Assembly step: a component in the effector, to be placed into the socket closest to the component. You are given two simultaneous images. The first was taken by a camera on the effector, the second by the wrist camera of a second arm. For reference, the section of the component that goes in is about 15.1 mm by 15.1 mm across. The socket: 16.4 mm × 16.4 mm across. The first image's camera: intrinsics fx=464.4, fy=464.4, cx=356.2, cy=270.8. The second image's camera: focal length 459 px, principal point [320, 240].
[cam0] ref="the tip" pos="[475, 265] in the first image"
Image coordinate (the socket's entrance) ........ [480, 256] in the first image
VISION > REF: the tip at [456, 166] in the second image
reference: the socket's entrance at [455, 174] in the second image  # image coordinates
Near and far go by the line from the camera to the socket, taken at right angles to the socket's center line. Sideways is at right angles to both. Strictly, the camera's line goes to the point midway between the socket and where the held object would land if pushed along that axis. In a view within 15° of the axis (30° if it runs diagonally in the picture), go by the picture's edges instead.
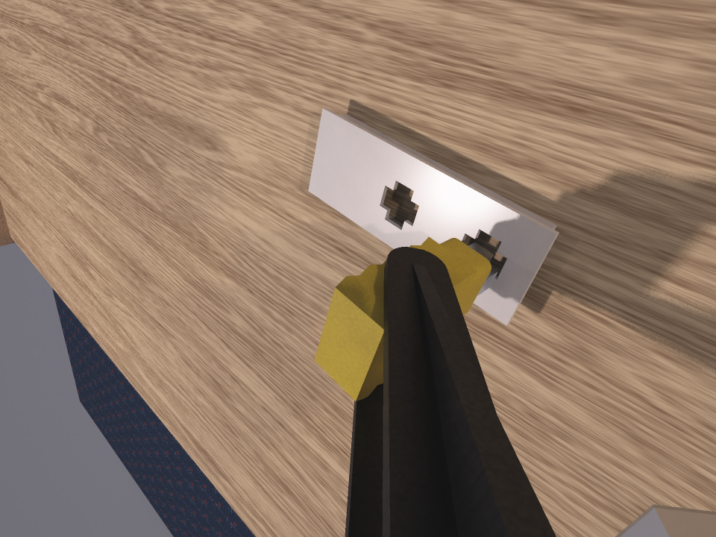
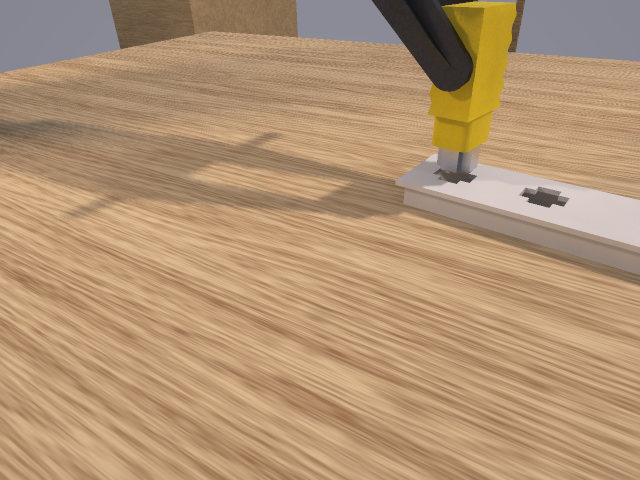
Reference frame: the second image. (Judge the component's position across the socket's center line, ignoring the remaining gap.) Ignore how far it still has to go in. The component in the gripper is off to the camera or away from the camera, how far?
Away from the camera, 2.5 mm.
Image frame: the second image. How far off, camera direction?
2.5 mm too far from the camera.
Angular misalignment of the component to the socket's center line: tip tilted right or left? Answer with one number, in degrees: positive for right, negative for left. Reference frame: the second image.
0
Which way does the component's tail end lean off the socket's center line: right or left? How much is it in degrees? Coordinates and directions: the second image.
0°
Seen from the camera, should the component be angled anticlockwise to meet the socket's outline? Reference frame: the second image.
Yes
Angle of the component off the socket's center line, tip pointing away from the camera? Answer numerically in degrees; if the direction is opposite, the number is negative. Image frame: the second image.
-1
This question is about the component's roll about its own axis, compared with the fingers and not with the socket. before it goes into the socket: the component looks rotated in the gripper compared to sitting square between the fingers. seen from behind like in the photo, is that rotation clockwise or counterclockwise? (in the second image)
clockwise
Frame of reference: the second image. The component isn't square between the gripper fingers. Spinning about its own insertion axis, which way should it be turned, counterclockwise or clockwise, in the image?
counterclockwise
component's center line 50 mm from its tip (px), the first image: [378, 326]
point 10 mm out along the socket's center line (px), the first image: [465, 265]
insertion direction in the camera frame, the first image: [0.68, -0.30, 0.67]
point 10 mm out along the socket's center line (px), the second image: [458, 152]
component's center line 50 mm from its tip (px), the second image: [474, 40]
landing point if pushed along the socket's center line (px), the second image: [455, 172]
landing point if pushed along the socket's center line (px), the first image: [480, 263]
